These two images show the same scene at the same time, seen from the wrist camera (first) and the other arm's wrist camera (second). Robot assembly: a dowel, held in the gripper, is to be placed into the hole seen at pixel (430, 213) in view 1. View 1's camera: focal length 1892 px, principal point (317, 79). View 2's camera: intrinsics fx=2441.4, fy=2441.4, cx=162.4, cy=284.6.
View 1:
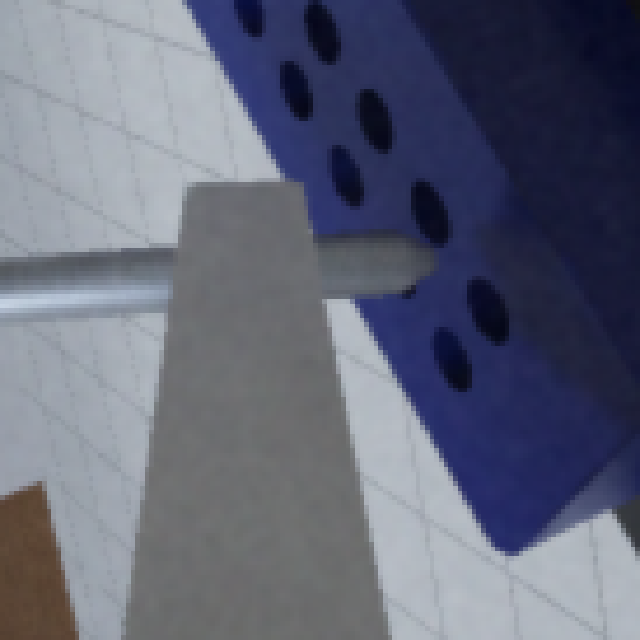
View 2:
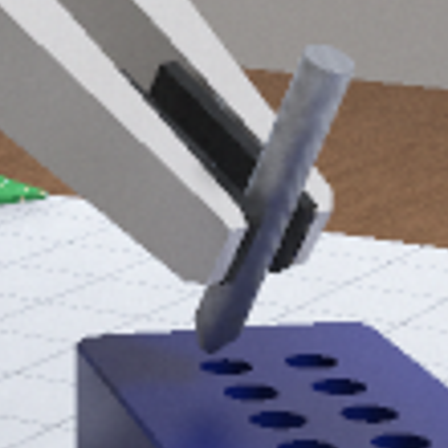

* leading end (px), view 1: (435, 258)
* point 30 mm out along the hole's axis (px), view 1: (90, 343)
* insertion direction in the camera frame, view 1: [0.85, -0.28, 0.45]
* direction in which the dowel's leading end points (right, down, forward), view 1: [0.99, -0.07, 0.08]
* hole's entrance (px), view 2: (251, 392)
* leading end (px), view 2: (207, 348)
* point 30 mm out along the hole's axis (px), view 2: (257, 95)
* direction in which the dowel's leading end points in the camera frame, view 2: [-0.32, 0.79, 0.53]
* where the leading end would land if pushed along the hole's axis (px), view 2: (207, 381)
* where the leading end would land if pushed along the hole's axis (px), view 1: (472, 243)

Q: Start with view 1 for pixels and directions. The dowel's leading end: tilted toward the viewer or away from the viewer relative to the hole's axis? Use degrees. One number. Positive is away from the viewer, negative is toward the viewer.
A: -20.2

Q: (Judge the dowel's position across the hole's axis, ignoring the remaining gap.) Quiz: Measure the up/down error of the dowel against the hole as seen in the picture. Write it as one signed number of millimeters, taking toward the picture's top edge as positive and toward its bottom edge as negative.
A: -3.4 mm

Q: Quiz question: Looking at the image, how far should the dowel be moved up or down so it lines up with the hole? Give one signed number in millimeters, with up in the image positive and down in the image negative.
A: +3.4 mm

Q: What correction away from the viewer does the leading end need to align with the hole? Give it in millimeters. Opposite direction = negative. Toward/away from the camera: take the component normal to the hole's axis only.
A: 4.6

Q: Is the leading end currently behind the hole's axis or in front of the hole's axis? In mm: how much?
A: 4.6 mm in front

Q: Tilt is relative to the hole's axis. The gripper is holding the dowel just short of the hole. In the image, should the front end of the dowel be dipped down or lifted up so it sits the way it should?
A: up

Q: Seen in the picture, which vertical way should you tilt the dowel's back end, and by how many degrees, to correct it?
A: Down, 16.7°

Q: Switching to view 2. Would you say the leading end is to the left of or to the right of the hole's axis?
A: left

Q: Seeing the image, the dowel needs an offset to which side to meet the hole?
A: The right
